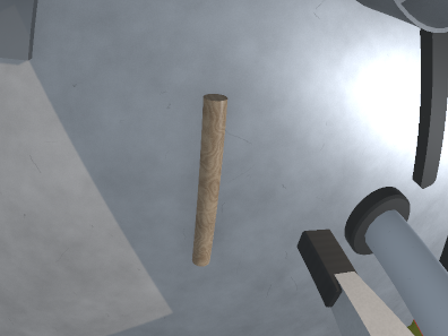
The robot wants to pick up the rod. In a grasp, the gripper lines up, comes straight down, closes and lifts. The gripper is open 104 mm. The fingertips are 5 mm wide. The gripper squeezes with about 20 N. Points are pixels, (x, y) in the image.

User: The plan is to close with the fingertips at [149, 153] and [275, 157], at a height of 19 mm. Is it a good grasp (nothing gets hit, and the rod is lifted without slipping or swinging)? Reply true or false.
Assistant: false
